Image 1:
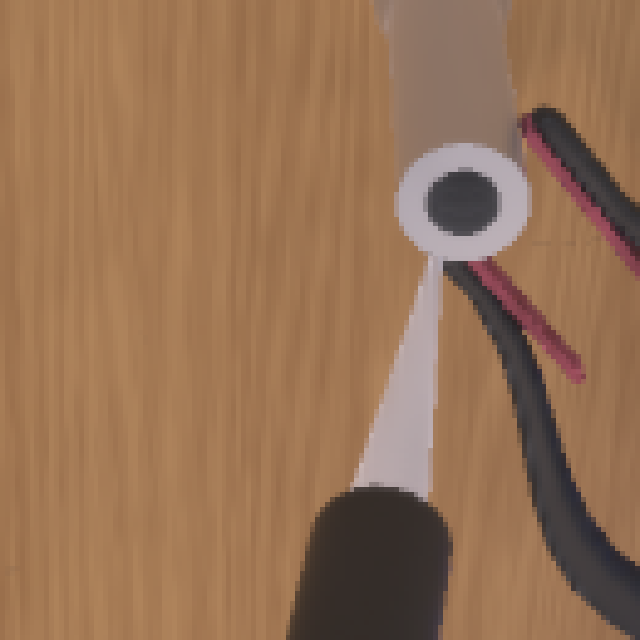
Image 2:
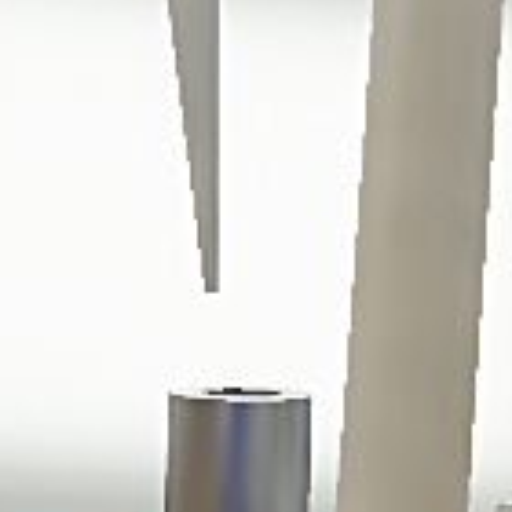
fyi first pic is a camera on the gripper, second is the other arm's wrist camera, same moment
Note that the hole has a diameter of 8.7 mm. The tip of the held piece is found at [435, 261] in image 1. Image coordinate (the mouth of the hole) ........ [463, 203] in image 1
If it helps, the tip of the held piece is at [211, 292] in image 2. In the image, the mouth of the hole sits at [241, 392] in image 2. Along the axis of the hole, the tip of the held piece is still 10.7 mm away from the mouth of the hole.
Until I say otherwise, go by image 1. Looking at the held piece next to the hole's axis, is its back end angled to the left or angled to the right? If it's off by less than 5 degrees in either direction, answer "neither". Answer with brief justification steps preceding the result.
Leading end at [435, 261]
50 mm back along its center line: [382, 536]
If it were straight, that would be at [456, 536]
The difference has a component of 73.0 px to the left
At about 10.98 px/mm, that's 73.0 / 10.98 = 6.6 mm
Its back end leans asin(6.6 / 50) = 8° that way, so its leading end points to the right
So: Left
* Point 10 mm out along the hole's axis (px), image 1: [467, 246]
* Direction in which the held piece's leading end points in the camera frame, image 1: [0.03, -0.54, 0.84]
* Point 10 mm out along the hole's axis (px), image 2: [245, 300]
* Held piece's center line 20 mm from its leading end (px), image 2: [200, 111]
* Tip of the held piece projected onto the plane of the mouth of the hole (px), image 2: [207, 390]
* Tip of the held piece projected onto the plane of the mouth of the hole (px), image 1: [431, 215]

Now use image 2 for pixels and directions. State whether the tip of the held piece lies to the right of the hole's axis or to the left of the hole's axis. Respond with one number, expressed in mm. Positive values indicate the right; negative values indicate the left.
-3.7

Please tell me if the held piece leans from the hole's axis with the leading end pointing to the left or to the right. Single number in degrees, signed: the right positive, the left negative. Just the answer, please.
6

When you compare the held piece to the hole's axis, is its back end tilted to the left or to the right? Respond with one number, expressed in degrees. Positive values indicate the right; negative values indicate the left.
-6

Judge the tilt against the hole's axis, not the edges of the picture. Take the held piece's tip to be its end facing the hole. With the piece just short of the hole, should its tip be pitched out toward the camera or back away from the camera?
Back away from the camera

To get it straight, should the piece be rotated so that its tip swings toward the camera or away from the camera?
Away from the camera
